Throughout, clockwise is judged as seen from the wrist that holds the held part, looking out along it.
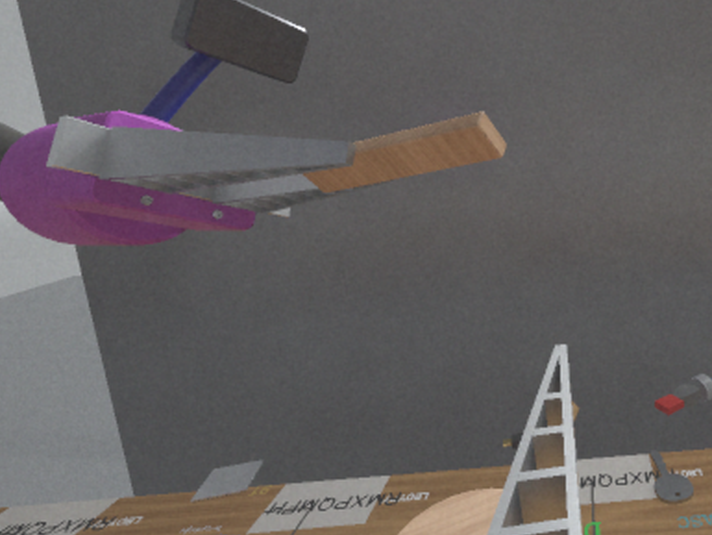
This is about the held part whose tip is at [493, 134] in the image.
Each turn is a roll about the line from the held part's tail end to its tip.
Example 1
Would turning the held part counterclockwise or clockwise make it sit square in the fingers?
Clockwise
